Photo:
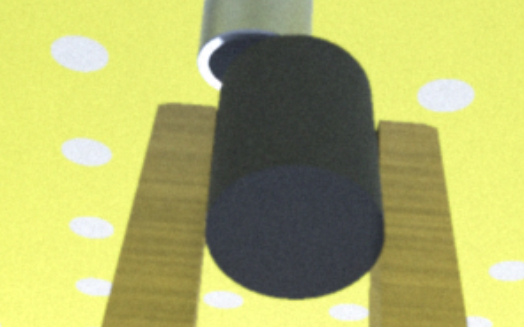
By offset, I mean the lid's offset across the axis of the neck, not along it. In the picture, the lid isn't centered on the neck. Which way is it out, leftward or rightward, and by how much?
Rightward, 5.7 mm
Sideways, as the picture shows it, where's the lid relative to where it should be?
Too far right
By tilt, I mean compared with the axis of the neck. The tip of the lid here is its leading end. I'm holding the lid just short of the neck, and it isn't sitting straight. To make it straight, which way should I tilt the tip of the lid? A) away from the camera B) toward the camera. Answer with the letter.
B
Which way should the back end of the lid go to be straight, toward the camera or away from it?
Away from the camera, by 20°.
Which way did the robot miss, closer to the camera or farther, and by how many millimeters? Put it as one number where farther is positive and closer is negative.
+1.6 mm
